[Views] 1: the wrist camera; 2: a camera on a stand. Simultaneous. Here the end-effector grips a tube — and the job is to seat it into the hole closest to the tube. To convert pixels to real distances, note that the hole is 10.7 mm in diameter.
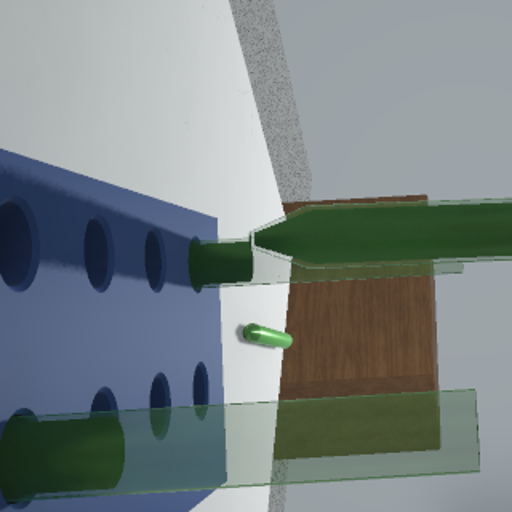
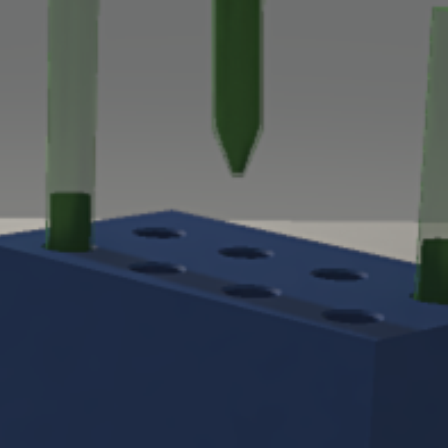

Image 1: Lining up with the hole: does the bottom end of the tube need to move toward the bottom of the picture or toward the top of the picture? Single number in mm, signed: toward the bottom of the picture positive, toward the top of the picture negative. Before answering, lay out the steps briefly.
Tip at (250, 239), hole at (99, 253)
Gap along the axis ≈ 22.1 mm
Pushed straight in, it lands at (108, 247)
Its miss has a component of 5.1 px toward the top of the picture
Scale that way ≈ 6.46 px/mm
Offset = 5.1 / 6.46 = 0.8 mm
Answer: 0.8
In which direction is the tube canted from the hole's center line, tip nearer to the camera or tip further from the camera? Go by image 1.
Nearer
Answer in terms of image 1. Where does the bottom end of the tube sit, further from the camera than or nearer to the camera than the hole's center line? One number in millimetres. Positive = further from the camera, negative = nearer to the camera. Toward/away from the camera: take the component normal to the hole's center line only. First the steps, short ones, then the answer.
Image 1: tip at (250, 239), hole at (99, 253)
Image 2: tip at (237, 176), hole at (250, 291)
Let g be the gap along the axis, d the offset away from image 1's camera, and s the offset downward in image 1
s ≈ -0.8 mm
In image 1 it looks 22.0 mm out along the axis: 0.93 g + 0.36 d = 22.0
In image 2 it looks -3.4 mm across the axis (right is positive): -0.78 d + 0.63 s = -3.4
Solving: g = 22.2 mm, d = 3.7 mm
Answer: 3.7
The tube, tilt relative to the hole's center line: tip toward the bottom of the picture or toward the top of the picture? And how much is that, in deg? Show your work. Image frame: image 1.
Tip at (250, 239)
30 mm back along its center line: (440, 231)
If it were straight, that would be at (440, 228)
The difference has a component of 3.3 px toward the bottom of the picture
At about 6.29 px/mm, that's 3.3 / 6.29 = 0.5 mm
Its tail end leans asin(0.5 / 30) = 1° that way, so its tip points toward the top of the picture
Answer: 1° up
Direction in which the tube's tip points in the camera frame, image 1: [-1.00, 0.04, -0.08]
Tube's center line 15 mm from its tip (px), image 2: (237, 97)
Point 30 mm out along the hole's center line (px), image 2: (256, 137)
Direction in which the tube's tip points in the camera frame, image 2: [0.00, 0.97, 0.23]
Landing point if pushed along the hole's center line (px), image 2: (233, 288)
